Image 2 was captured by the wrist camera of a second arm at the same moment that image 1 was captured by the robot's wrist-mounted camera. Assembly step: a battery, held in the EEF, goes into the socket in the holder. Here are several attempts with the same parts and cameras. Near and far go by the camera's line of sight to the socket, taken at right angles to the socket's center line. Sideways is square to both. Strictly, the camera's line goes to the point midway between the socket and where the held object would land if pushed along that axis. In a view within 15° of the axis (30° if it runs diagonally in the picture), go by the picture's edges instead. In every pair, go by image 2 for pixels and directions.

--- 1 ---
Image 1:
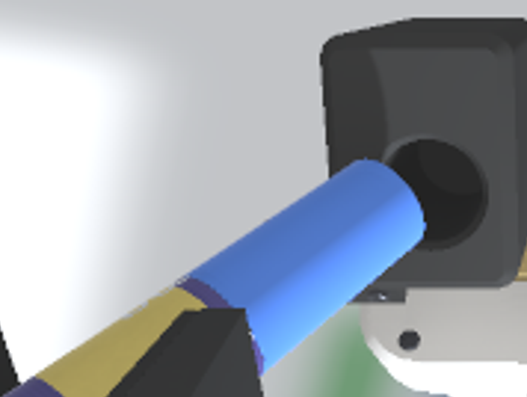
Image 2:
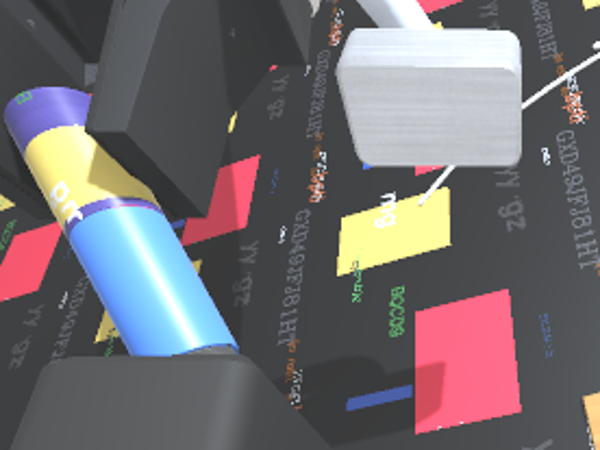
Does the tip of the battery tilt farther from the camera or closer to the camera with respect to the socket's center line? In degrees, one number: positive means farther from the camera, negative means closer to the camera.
0
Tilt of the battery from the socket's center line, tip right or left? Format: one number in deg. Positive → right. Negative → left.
+35
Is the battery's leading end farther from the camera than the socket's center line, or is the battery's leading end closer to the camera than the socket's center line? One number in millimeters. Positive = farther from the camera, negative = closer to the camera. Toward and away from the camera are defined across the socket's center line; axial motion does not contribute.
+3
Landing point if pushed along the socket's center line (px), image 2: (187, 399)
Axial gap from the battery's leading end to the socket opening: 6 mm

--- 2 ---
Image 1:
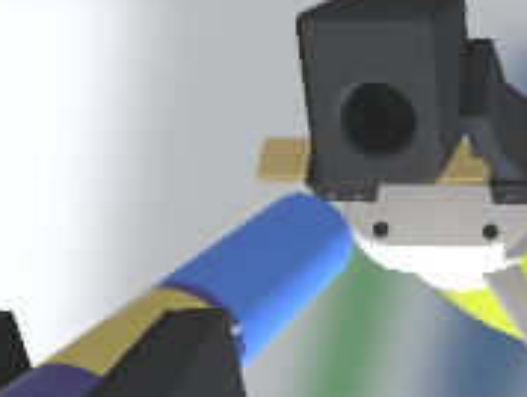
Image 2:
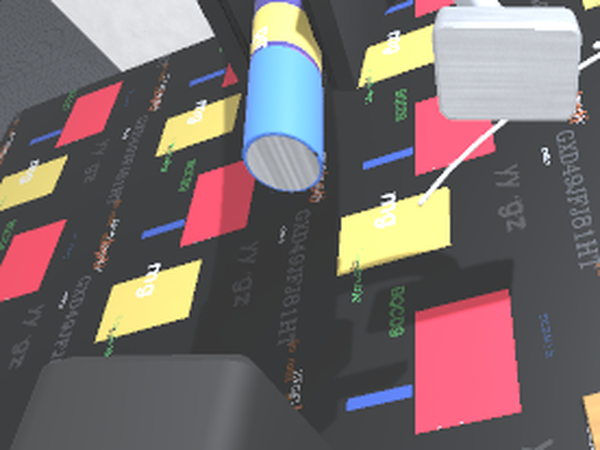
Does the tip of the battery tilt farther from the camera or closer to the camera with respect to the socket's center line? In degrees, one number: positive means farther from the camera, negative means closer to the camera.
-5
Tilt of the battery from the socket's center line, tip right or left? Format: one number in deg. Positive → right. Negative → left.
+6
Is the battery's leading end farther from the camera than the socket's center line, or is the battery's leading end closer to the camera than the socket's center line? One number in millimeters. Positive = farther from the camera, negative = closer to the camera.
-5
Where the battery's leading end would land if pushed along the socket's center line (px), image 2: (234, 388)
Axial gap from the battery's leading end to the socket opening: 48 mm
